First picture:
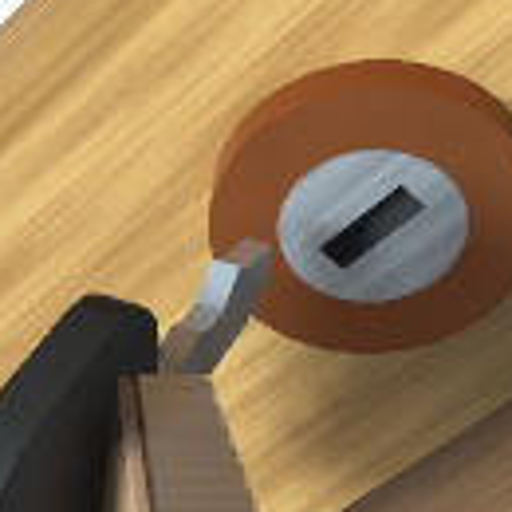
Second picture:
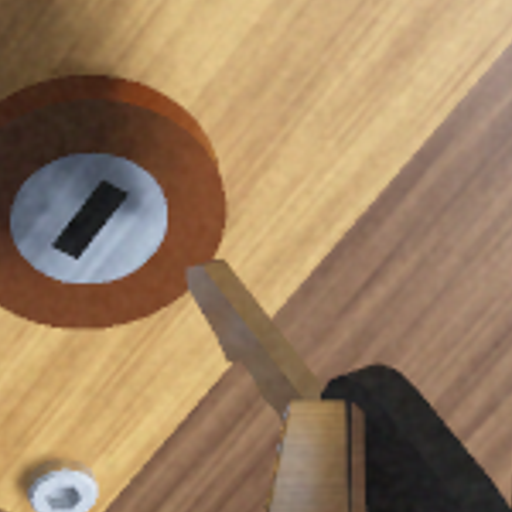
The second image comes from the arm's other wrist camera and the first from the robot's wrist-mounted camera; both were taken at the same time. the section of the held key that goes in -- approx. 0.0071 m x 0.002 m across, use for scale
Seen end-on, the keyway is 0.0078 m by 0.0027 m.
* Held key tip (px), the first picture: (256, 255)
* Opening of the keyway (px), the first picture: (371, 227)
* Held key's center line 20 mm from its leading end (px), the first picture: (145, 404)
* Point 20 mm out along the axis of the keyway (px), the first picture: (373, 406)
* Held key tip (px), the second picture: (197, 274)
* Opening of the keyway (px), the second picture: (89, 219)
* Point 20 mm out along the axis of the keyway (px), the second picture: (114, 371)
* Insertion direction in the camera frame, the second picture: [-0.18, -0.69, 0.70]
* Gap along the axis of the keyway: 6.9 mm
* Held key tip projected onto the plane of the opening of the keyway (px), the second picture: (186, 225)
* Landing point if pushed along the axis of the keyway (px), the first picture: (260, 198)
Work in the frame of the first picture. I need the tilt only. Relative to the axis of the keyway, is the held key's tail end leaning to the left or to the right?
Left
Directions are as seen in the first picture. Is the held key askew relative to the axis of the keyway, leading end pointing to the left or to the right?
Right
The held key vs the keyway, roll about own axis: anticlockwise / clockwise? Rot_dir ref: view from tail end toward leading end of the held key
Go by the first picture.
Anticlockwise
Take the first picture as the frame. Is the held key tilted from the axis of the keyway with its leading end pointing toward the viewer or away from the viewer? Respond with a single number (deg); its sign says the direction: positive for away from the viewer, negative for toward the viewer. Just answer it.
6.5
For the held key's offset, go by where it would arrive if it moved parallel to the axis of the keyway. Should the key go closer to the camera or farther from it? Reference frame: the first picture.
Farther
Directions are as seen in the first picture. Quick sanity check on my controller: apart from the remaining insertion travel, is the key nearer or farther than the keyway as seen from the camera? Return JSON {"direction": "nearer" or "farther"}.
{"direction": "nearer"}
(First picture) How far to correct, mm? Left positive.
-7.8 mm
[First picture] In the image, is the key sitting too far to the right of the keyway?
No
